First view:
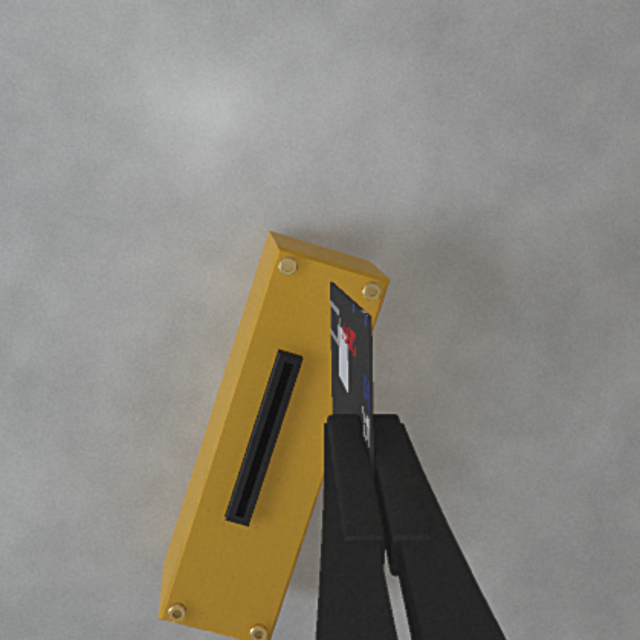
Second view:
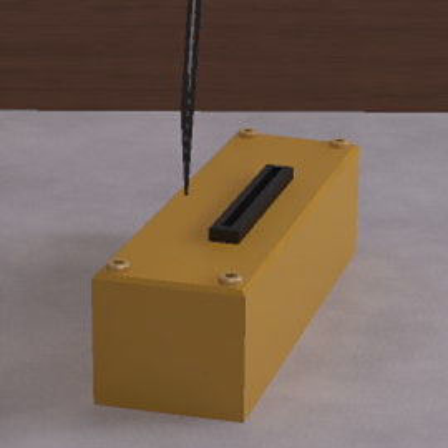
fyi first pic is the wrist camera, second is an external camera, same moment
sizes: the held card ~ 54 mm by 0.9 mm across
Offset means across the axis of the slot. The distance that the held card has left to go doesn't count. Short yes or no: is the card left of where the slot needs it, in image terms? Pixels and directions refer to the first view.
No
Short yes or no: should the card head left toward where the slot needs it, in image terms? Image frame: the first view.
Yes
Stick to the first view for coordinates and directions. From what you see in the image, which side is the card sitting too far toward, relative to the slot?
The right
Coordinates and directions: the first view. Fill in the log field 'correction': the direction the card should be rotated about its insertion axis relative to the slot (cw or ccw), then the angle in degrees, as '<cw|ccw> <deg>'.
cw 18
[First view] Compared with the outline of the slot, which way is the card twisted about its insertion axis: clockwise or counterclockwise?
It's twisted counterclockwise.
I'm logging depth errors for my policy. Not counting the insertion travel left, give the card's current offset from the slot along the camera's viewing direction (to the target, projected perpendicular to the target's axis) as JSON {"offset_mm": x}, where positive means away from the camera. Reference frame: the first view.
{"offset_mm": -24.4}
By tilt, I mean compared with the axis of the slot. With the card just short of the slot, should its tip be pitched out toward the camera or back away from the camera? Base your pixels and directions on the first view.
Out toward the camera
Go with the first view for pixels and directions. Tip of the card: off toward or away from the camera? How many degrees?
Away, 7°
